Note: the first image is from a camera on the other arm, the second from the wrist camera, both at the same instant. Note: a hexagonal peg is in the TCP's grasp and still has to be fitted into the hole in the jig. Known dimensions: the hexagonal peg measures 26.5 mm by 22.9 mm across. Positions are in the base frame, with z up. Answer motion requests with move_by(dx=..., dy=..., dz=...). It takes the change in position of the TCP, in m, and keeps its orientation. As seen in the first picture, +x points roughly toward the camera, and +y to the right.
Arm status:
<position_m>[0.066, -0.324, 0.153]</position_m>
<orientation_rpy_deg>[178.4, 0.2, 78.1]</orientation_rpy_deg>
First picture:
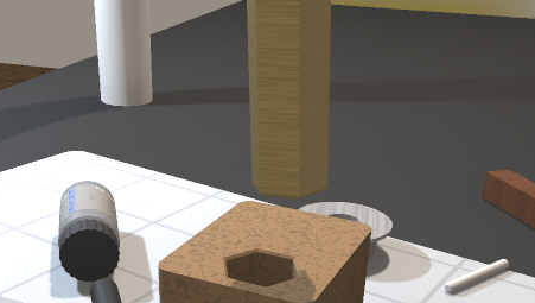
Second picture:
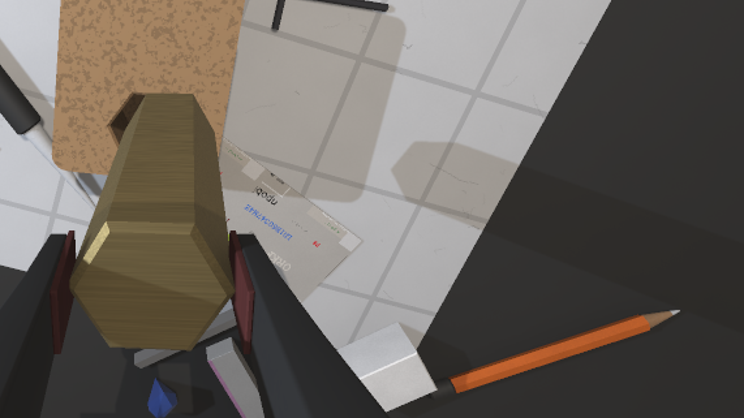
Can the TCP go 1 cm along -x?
move_by(dx=-0.010, dy=0.000, dz=0.000)
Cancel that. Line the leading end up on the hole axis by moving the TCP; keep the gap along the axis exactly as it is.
move_by(dx=0.007, dy=-0.008, dz=0.000)
